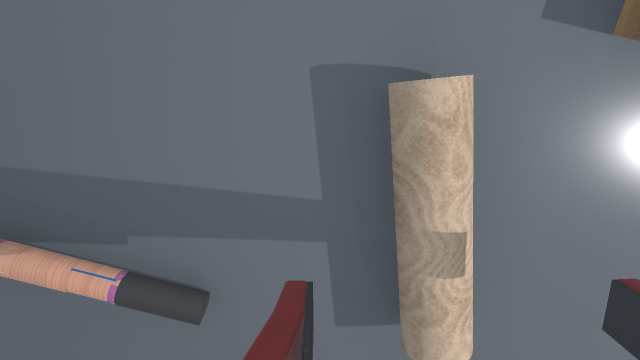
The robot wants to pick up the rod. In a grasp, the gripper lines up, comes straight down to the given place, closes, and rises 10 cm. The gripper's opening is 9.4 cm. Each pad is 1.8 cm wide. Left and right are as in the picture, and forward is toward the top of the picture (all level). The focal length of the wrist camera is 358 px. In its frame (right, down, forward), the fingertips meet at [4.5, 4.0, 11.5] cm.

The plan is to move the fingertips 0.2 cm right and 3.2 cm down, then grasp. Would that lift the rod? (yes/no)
no

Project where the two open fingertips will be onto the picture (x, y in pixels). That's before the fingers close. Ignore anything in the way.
[319, 261] and [550, 260]

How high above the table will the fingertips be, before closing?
3.0 cm

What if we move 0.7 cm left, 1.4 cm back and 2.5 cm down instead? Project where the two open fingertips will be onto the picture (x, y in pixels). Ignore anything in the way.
[296, 302] and [532, 300]

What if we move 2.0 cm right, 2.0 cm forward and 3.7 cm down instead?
[364, 209] and [594, 208]

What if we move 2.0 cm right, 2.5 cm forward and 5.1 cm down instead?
[359, 189] and [572, 188]

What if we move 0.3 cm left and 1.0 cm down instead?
[305, 289] and [576, 288]

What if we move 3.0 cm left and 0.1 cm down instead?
[221, 304] and [511, 302]

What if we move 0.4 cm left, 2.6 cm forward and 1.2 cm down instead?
[302, 218] and [581, 216]
